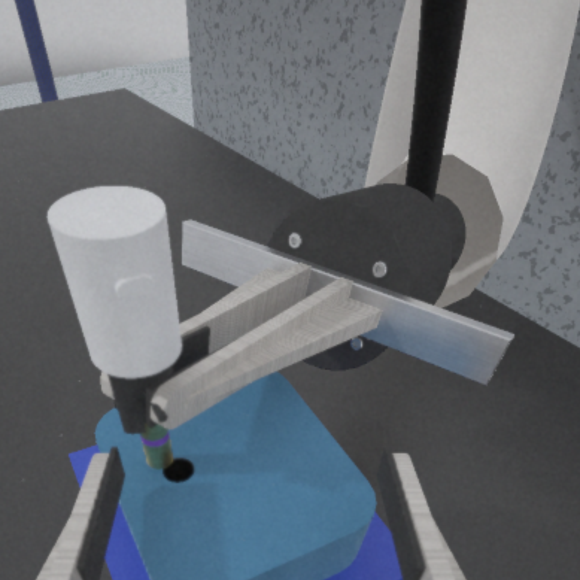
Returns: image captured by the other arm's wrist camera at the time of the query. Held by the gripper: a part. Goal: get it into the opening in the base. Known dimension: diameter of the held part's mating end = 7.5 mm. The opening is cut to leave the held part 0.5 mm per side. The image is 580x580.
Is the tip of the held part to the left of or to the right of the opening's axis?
Left
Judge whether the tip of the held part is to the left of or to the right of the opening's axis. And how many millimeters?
4.5 mm left
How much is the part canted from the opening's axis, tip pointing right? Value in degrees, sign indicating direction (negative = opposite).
0
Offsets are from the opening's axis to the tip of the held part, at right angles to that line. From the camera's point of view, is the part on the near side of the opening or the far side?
The far side.
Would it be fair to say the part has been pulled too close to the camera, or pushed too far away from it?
pushed
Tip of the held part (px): x=160, y=459
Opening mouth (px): x=178, y=469
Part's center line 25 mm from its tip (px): x=145, y=392
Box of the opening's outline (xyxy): [163, 458, 193, 481]
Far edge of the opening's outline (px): x=176, y=458
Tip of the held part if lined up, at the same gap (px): x=177, y=463
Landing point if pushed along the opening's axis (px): x=161, y=466
